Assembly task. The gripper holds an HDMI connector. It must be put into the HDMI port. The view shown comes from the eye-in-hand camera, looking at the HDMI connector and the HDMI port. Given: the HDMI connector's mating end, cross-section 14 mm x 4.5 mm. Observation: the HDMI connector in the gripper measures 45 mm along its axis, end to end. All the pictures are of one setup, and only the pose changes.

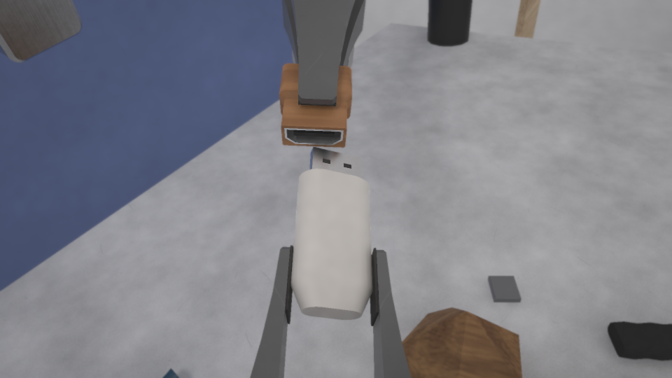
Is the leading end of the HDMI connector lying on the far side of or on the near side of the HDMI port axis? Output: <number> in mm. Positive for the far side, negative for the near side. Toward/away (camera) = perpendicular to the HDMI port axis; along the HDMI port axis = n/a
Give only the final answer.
6.5
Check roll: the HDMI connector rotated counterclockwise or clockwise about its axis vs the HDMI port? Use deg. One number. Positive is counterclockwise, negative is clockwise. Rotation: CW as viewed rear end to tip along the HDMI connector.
-17
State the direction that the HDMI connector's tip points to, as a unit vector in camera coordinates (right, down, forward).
[0.01, -0.83, 0.56]

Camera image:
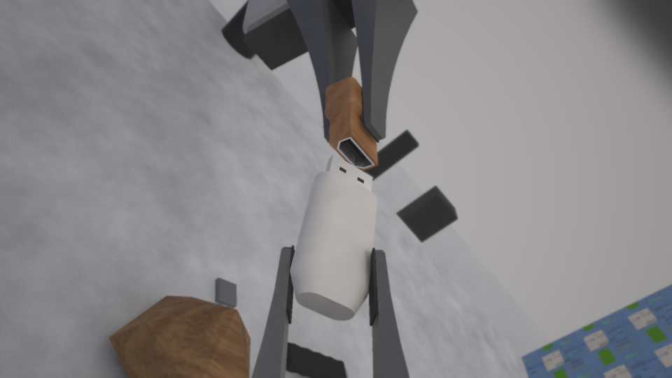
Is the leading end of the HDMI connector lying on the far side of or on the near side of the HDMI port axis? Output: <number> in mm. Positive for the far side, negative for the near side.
-2.8
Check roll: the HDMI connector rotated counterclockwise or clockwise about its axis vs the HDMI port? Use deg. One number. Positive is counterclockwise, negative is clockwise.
27
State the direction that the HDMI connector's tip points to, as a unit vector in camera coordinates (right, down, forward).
[0.14, -0.70, 0.70]

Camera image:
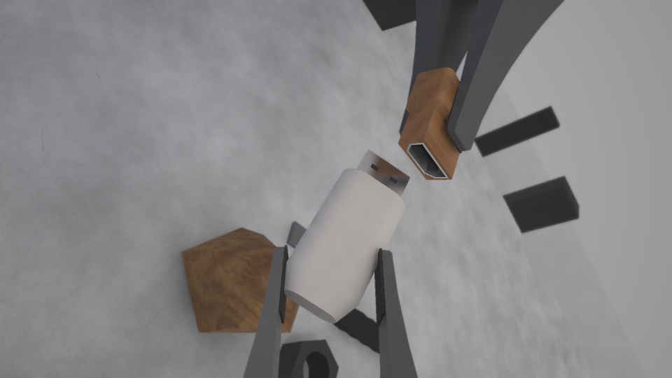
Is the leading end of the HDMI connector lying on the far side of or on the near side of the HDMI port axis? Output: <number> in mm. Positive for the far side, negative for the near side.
6.9
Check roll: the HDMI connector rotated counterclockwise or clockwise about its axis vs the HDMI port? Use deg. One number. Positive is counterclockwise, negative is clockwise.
35
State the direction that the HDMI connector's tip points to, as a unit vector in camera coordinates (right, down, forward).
[0.45, -0.73, 0.51]

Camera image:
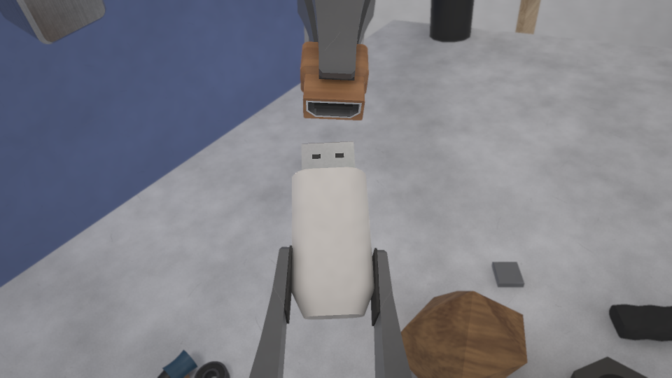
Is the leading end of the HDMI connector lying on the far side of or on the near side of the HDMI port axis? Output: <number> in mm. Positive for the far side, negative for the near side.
0.8
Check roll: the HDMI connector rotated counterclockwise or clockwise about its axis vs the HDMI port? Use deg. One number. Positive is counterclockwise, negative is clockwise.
4
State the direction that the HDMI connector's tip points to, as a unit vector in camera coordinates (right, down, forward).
[-0.04, -0.91, 0.40]

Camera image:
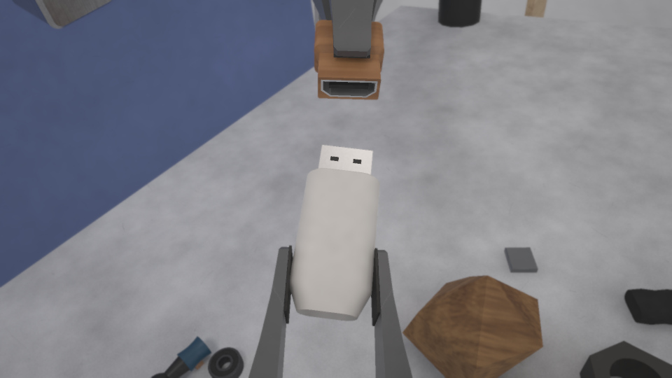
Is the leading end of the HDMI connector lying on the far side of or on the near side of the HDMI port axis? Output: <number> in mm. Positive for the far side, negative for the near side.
8.1
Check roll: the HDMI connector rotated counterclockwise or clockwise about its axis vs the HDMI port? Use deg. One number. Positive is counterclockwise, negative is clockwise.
-1
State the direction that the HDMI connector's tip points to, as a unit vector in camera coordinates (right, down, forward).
[0.11, -0.87, 0.48]

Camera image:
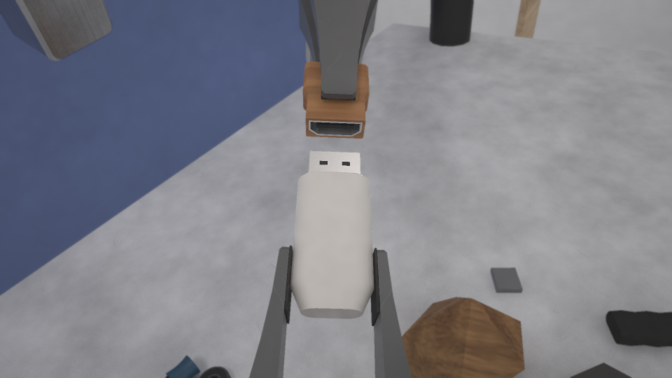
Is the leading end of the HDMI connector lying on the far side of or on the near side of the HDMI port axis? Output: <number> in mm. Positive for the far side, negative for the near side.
0.0
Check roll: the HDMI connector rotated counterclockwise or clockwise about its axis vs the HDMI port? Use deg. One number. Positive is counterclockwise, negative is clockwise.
0
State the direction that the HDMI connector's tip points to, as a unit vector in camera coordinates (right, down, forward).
[0.01, -0.83, 0.56]

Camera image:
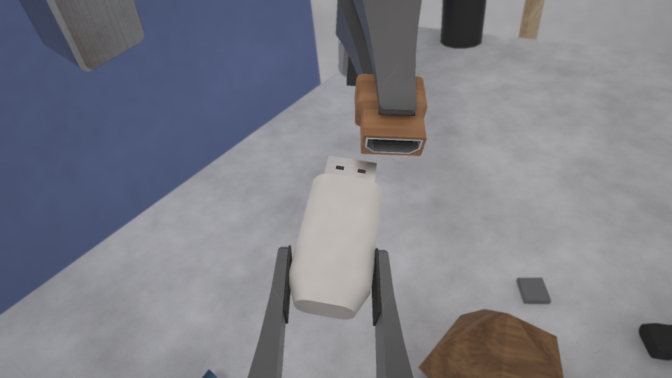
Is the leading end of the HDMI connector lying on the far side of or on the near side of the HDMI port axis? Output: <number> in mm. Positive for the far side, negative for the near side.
4.5
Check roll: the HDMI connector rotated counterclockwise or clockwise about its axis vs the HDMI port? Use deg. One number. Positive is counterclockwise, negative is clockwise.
0
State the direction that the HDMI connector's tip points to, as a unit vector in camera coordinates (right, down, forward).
[0.16, -0.76, 0.63]
